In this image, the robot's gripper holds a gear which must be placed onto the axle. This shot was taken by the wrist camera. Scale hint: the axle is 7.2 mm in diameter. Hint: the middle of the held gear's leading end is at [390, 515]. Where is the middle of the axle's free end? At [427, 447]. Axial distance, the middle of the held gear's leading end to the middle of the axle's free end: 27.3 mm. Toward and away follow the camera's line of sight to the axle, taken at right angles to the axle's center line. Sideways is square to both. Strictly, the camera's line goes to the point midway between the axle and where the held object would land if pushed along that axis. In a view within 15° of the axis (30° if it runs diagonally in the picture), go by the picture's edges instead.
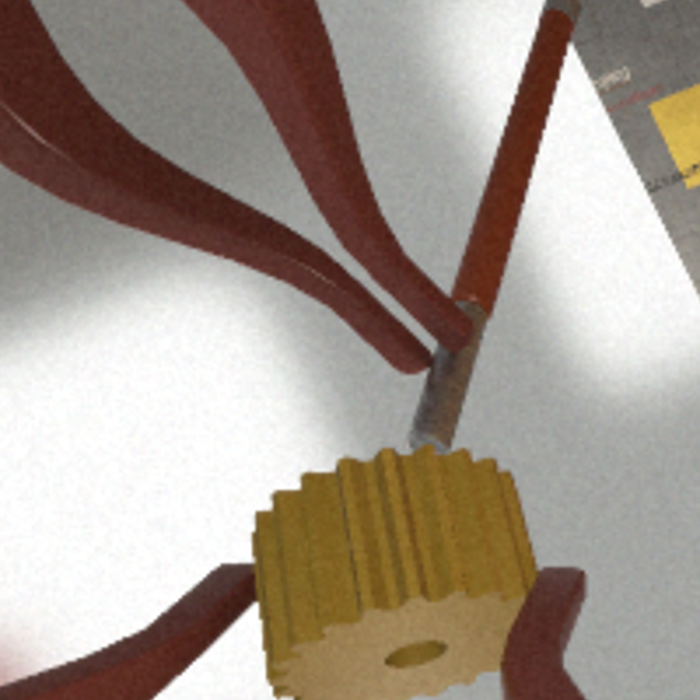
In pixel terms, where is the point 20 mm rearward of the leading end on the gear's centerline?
[416, 653]
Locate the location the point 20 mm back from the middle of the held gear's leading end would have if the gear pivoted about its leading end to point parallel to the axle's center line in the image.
[345, 654]
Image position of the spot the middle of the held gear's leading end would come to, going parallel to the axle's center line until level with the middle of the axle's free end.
[439, 360]
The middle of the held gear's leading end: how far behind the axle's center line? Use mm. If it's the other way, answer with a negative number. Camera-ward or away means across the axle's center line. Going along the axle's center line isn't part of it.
-23.9
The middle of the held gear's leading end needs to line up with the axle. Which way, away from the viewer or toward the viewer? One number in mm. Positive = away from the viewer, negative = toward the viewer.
23.9
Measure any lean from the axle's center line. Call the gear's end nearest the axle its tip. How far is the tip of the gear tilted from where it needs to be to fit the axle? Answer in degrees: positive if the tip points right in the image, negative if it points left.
-23°
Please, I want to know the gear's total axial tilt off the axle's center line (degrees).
23°
